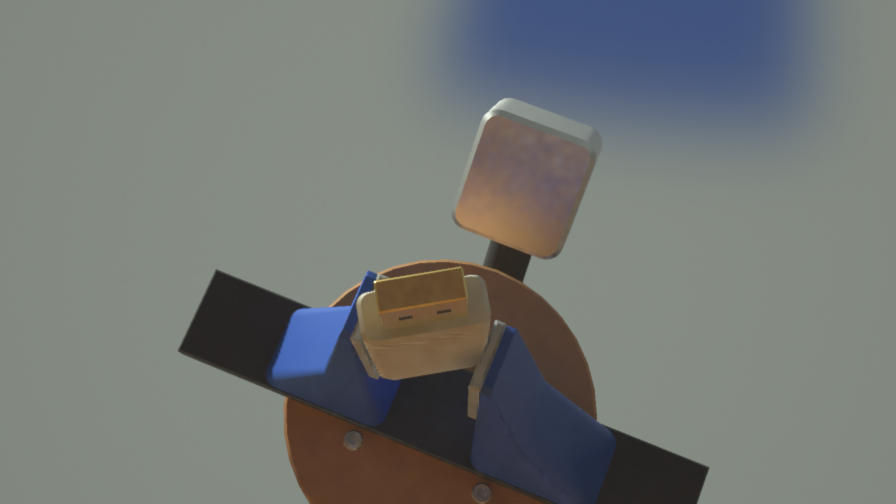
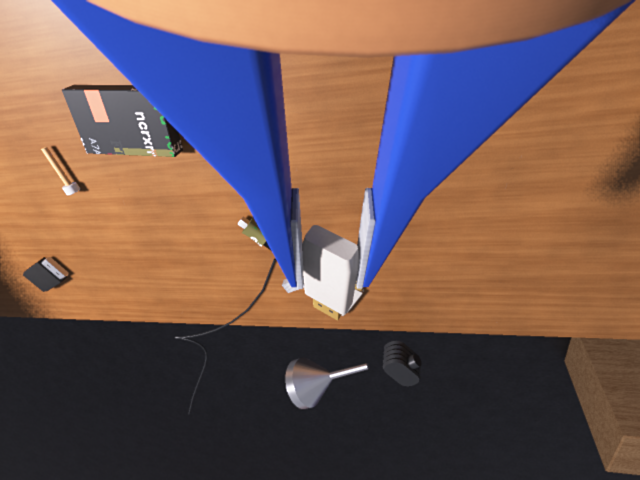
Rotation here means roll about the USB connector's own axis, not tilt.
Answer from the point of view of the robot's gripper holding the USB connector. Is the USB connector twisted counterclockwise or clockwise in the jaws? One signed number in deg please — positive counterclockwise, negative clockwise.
-32
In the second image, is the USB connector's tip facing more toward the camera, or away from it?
away
